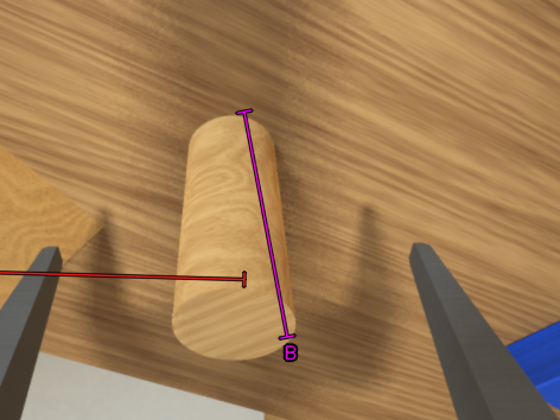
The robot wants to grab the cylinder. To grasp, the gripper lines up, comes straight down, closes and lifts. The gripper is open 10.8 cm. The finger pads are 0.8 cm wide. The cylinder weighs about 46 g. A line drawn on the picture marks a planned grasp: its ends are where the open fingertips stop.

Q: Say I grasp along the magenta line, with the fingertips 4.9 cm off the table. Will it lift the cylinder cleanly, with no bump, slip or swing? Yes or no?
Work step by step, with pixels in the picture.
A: Open fingertips: (244, 111) and (287, 336)
Way in: clear.
The fingers overlap it by 3.1 cm from their tips.
Width at the pads: 3.2 cm
Once gripped, the pads press on it about 15° from head-on.
Weight: about 46 g
Center of mass: (232, 223), 1.2 cm horizontally from the middle of where it's gripped
The pads can hold that.
Answer: Yes
